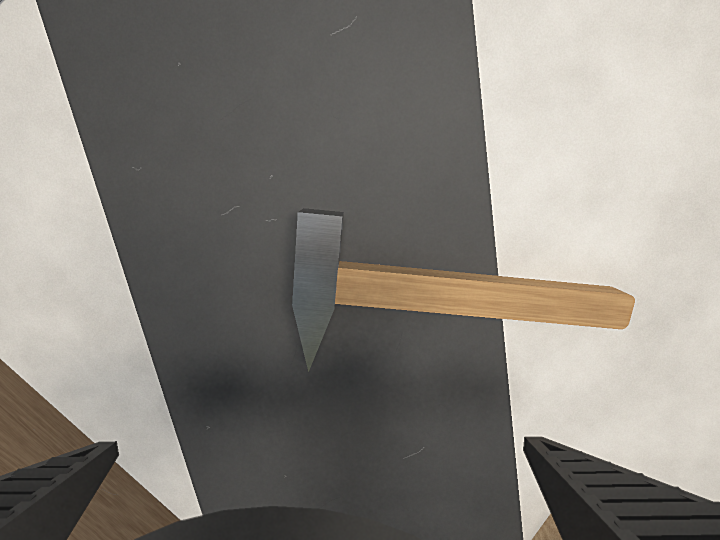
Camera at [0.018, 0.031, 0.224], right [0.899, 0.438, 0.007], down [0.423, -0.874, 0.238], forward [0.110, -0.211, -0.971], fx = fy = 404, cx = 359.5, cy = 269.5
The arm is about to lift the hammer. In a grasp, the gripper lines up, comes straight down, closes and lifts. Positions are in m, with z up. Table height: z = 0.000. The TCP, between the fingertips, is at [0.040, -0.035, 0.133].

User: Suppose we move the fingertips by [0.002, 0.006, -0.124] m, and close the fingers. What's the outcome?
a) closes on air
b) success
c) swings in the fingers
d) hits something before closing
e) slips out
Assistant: d

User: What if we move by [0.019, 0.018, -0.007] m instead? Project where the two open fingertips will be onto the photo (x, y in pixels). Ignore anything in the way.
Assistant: [221, 405] and [609, 401]

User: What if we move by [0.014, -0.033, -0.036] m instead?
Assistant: [184, 467] and [471, 463]

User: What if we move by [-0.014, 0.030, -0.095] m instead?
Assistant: [224, 251] and [449, 249]

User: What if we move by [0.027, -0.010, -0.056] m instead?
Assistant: [253, 401] and [512, 398]
